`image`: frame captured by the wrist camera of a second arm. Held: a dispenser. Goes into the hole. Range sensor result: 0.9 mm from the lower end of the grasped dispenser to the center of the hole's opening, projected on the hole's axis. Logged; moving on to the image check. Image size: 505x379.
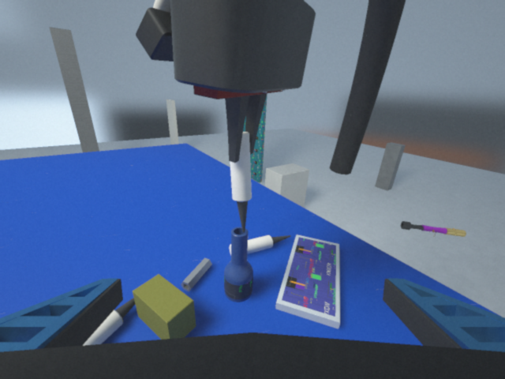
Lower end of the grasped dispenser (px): (243,232)
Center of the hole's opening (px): (239,231)
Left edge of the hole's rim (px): (233,231)
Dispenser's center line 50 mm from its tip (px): (241,184)
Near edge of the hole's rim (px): (239,234)
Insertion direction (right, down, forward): [-0.04, 0.91, 0.41]
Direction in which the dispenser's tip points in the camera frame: [0.04, 0.95, 0.30]
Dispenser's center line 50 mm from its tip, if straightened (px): (245,186)
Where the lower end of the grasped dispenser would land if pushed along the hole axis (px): (243,232)
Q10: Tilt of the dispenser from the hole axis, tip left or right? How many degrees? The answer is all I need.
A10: Right, 4.2 degrees
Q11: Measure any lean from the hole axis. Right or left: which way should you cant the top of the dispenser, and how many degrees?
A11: Right, 4.2 degrees
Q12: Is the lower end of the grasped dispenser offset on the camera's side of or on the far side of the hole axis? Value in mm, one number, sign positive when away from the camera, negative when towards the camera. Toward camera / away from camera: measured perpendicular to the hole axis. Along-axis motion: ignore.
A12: -2.5
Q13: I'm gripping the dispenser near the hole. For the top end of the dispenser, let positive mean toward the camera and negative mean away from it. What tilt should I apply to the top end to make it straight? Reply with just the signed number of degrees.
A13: 6.6
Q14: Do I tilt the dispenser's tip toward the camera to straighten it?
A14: No.
